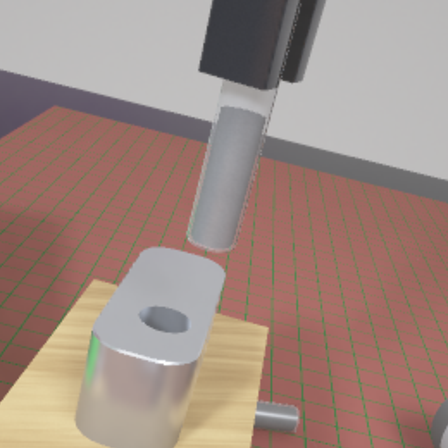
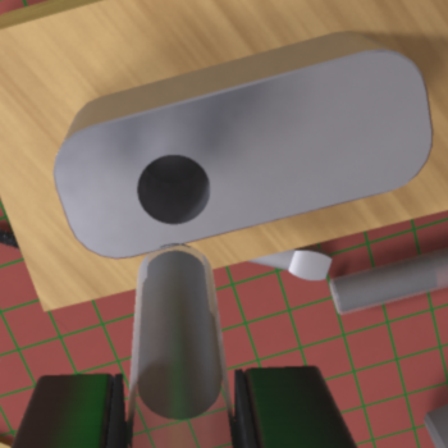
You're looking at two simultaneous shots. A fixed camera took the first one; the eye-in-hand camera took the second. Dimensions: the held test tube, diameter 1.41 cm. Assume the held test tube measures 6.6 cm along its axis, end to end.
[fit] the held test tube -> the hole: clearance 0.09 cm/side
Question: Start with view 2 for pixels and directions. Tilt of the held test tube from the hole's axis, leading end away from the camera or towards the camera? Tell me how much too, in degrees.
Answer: 0°
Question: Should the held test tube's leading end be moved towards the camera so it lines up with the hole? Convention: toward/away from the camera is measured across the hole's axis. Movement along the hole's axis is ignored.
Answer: Yes
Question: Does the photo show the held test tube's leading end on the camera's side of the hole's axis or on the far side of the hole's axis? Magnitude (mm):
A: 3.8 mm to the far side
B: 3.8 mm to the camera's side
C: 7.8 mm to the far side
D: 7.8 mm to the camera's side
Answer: C
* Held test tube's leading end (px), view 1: (210, 243)
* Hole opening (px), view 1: (165, 319)
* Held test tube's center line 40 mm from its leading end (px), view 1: (246, 101)
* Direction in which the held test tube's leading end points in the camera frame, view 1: [-0.22, 0.90, 0.38]
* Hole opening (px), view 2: (173, 190)
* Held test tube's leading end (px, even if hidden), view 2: (175, 276)
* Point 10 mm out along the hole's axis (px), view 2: (174, 205)
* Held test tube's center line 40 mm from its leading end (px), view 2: (179, 396)
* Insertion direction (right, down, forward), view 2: [-0.02, -0.39, 0.92]
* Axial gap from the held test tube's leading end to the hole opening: 27.5 mm
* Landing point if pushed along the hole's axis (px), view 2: (173, 224)
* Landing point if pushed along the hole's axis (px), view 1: (188, 329)
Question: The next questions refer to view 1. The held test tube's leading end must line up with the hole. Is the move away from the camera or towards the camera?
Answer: Away
